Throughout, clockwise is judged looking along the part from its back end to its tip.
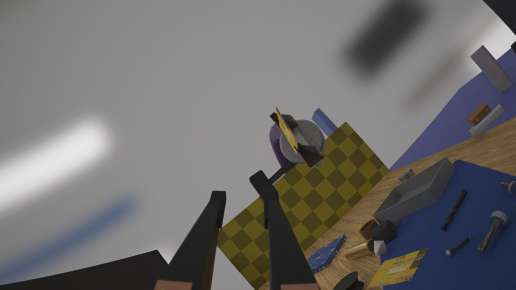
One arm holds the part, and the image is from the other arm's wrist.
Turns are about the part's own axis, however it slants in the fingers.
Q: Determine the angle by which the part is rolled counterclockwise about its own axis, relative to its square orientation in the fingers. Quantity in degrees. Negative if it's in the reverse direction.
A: 7
